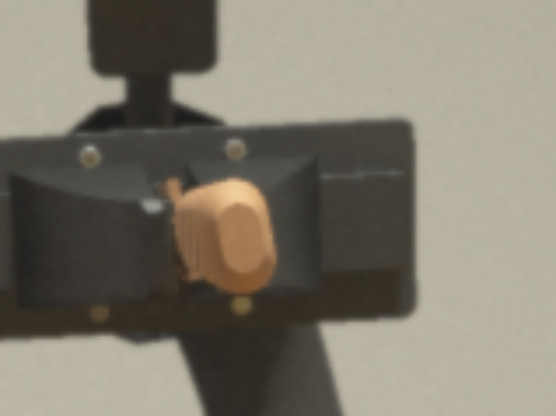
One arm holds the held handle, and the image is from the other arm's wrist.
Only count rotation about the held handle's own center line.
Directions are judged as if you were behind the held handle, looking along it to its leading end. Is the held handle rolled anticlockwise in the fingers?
No

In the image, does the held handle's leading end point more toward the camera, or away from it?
Toward

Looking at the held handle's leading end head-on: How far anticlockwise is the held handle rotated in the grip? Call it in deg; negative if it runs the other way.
9

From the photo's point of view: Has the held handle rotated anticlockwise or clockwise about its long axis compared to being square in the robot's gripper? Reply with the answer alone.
Anticlockwise
